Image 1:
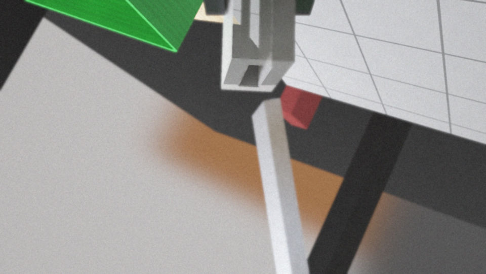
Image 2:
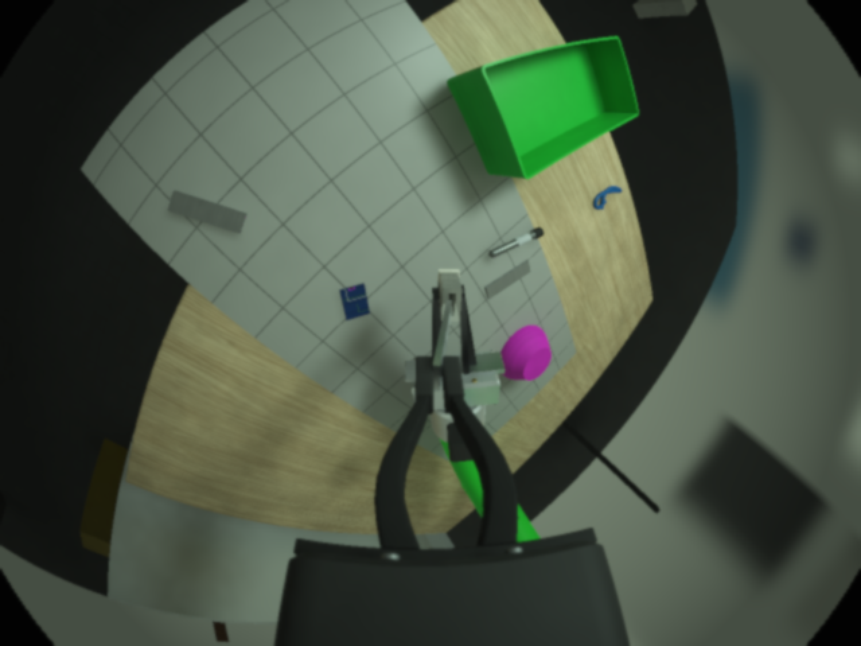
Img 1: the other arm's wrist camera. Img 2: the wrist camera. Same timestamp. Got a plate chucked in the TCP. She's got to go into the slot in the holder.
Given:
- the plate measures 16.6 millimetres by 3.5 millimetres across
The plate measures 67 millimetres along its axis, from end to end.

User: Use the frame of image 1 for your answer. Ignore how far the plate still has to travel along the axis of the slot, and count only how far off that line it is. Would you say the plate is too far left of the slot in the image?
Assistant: No
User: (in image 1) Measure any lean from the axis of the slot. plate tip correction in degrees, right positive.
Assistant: 10
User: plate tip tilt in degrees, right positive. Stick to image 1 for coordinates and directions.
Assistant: -10
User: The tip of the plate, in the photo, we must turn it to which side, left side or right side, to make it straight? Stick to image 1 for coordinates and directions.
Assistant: right
